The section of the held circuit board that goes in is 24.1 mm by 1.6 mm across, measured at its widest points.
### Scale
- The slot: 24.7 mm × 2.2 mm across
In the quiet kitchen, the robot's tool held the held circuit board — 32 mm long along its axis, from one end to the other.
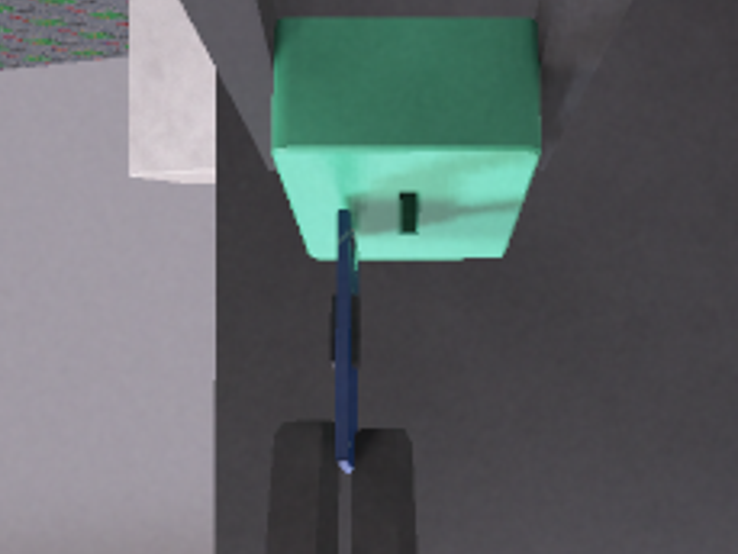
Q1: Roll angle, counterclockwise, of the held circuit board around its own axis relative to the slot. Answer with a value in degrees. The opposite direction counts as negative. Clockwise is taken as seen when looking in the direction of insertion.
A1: 1

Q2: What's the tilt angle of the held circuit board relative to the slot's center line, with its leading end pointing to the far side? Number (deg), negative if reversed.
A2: 2

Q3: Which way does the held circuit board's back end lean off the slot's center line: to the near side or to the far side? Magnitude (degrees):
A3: Near side, 2 deg

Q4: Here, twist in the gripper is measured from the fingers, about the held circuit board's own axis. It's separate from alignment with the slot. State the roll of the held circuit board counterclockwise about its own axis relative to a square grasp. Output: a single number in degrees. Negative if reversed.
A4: -30

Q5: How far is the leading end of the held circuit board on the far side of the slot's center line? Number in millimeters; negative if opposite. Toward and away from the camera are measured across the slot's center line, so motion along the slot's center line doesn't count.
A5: 2.2

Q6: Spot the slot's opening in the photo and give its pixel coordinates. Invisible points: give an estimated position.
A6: [408, 214]

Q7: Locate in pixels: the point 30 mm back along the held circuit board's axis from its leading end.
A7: [346, 455]

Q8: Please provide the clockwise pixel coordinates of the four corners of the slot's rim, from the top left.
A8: [400, 192], [417, 192], [416, 234], [401, 234]

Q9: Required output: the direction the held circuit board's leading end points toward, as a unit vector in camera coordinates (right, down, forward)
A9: [0.00, -0.96, 0.27]

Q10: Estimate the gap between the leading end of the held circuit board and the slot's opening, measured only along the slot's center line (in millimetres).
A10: 1.9 mm

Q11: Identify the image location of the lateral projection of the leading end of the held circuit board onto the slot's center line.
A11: [408, 228]

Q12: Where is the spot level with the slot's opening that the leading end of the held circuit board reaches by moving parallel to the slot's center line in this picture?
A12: [349, 218]
